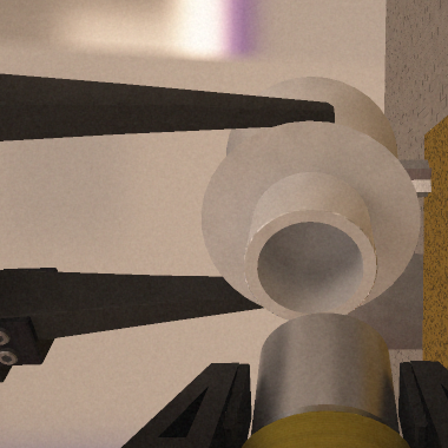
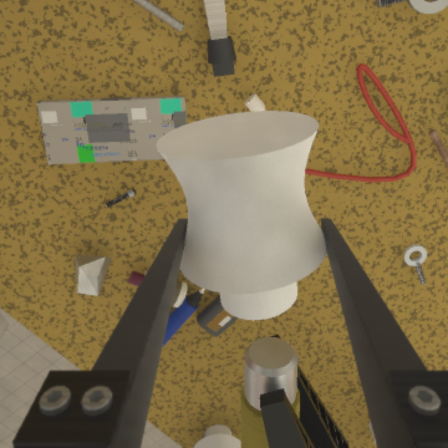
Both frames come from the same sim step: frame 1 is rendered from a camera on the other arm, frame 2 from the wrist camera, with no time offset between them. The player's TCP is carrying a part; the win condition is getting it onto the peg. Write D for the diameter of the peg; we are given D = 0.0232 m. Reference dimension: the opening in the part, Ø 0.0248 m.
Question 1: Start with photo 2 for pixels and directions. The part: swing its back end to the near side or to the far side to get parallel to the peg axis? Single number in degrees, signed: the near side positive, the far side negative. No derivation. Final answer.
-1
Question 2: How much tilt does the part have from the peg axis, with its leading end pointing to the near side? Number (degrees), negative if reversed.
-1
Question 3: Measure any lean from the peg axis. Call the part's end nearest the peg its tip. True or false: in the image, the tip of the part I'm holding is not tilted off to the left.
True
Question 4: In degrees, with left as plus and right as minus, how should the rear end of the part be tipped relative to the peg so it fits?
-7°
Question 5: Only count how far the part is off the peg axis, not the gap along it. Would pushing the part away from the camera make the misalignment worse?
No
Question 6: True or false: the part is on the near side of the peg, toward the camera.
True
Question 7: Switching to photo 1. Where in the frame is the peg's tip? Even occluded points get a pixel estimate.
(324, 352)
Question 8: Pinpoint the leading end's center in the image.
(310, 269)
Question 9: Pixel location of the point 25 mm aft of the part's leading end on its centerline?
(311, 220)
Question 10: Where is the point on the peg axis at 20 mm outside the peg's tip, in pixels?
(324, 282)
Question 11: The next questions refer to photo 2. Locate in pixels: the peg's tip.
(271, 352)
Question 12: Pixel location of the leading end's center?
(259, 294)
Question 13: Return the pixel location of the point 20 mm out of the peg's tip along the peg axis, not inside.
(271, 313)
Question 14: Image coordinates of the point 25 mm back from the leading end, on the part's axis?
(251, 240)
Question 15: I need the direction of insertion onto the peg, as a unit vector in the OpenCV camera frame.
[0.00, 0.95, 0.30]
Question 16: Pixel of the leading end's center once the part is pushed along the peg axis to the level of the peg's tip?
(258, 357)
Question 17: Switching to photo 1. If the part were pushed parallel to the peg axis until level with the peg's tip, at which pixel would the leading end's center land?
(308, 373)
